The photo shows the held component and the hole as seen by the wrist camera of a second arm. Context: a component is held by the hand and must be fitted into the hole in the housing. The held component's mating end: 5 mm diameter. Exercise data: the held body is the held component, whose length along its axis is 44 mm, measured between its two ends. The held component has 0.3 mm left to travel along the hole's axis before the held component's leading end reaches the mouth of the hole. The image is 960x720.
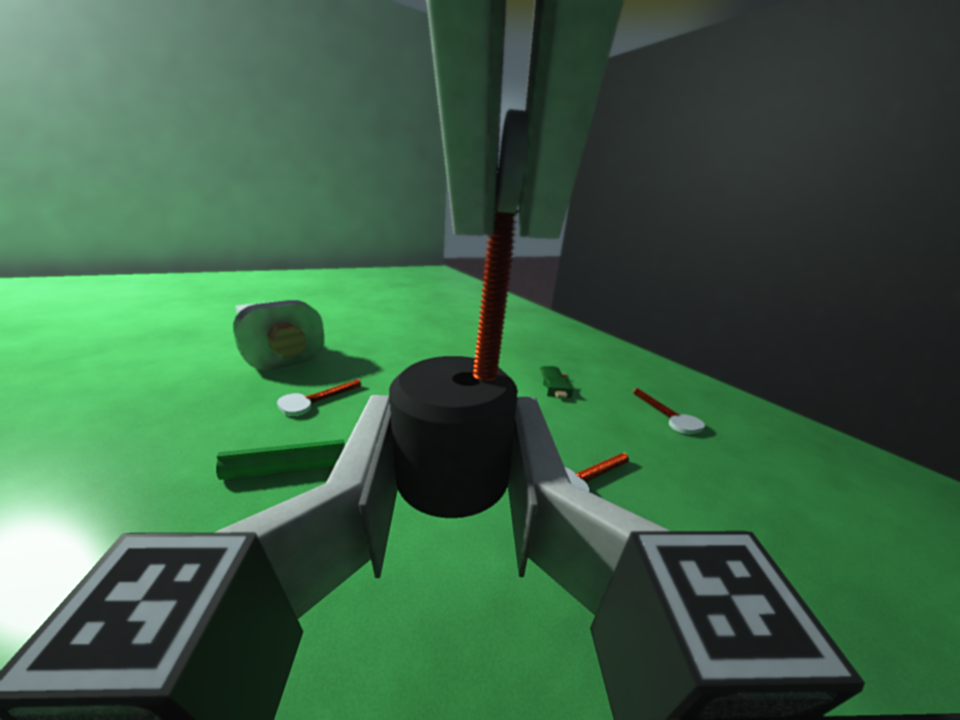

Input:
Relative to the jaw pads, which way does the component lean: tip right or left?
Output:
left

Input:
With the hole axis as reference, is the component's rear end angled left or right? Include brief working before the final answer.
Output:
Tip at (485, 376)
30 mm back along its center line: (503, 215)
If it were straight, that would be at (493, 214)
The difference has a component of 10.1 px right
At about 6.06 px/mm, that's 10.1 / 6.06 = 1.7 mm
Its rear end leans asin(1.7 / 30) = 3° that way, so its tip points left
So: right

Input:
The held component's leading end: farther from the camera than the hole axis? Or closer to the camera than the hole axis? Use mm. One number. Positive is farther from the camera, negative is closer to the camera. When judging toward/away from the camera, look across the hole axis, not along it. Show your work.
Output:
Tip at (485, 376), hole at (467, 378)
Gap along the axis ≈ 0.3 mm
Pushed straight in, it lands at (485, 377)
Its miss has a component of 2.1 px farther from the camera
Scale that way ≈ 2.31 px/mm
Offset = 2.1 / 2.31 = 0.9 mm
So: 0.9

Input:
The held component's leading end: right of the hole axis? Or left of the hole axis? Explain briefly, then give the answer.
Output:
Tip at (485, 376), hole at (467, 378)
Gap along the axis ≈ 0.3 mm
Pushed straight in, it lands at (485, 377)
Its miss has a component of 17.5 px right
Scale that way ≈ 4.99 px/mm
Offset = 17.5 / 4.99 = 3.5 mm
So: right
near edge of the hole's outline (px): (467, 386)
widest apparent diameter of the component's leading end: 24 px
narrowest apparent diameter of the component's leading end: 11 px
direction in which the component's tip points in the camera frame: [-0.09, 0.90, 0.43]
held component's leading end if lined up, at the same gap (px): (467, 377)
